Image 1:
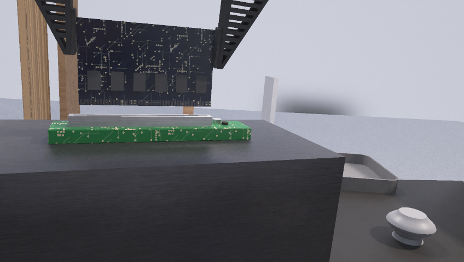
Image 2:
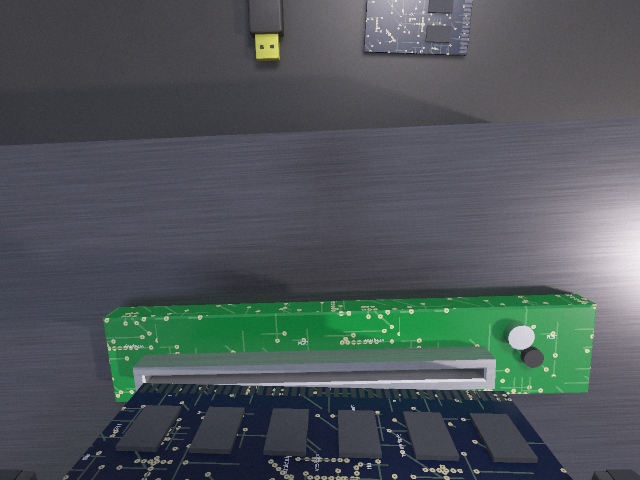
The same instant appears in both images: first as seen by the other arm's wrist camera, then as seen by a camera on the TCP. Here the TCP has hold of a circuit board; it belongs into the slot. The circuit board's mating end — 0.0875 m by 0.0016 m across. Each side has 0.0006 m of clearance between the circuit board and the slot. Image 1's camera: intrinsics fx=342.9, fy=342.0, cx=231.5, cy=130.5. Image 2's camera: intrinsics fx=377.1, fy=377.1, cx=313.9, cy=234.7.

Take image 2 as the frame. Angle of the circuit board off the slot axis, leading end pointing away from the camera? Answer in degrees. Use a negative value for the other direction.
0

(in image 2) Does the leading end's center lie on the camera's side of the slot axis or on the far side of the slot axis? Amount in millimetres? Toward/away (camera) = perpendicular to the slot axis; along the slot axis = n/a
Camera's side, 1 mm

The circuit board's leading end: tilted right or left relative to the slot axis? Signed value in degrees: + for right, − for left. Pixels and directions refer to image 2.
0

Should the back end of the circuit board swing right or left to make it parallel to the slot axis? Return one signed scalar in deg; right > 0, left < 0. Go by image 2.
0

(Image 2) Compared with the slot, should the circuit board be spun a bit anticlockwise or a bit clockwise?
anticlockwise

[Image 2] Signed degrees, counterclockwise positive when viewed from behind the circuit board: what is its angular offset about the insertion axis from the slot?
-2

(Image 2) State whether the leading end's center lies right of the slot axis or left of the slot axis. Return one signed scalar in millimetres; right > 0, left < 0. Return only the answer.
2
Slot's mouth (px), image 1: [144, 115]
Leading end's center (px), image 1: [148, 105]
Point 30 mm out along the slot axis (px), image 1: [145, 71]
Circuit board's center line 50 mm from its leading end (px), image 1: [149, 30]
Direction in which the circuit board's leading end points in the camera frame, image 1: [-0.07, 0.97, 0.23]
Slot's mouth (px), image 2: [311, 378]
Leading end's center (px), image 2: [320, 389]
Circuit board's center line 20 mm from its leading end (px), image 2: [318, 451]
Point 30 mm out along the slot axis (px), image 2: [305, 469]
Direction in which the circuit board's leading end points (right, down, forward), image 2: [0.04, -0.19, 0.98]
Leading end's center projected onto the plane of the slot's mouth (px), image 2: [321, 374]
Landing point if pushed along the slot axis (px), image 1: [148, 115]
